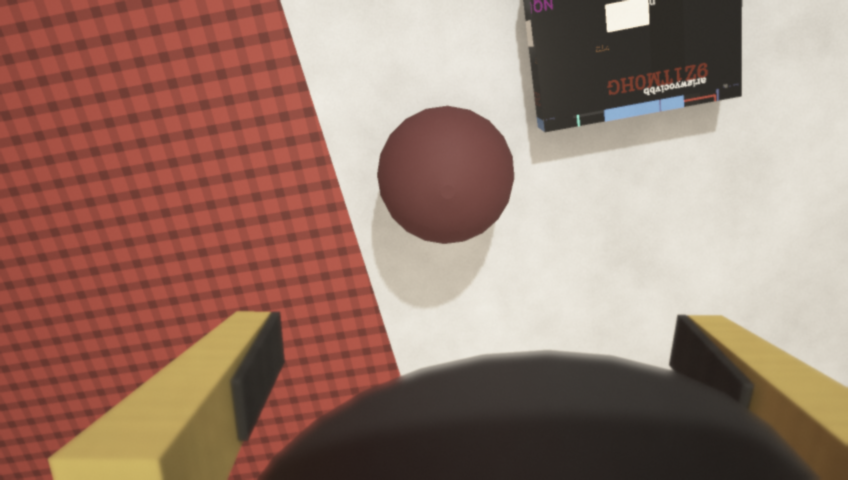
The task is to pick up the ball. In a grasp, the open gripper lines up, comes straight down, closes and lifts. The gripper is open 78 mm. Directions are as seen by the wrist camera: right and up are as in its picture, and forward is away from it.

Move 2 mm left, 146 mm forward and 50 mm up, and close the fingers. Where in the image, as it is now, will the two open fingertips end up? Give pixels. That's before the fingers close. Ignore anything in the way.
(359, 175) and (525, 176)

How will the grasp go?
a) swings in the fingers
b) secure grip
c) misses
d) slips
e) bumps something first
b
